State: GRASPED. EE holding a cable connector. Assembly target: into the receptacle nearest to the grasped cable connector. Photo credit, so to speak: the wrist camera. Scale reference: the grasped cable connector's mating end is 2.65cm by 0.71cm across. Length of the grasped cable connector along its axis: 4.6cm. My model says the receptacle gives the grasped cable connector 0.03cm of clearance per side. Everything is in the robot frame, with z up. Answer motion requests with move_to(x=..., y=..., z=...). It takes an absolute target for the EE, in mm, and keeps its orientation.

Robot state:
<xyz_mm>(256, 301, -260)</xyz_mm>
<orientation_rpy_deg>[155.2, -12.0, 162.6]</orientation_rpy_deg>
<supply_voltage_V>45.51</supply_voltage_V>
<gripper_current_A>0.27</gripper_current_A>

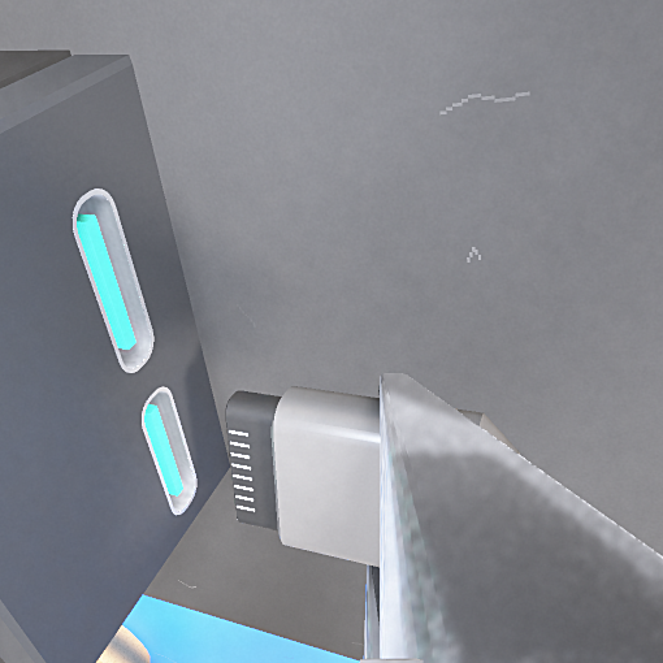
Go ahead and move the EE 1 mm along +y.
move_to(x=256, y=302, z=-260)
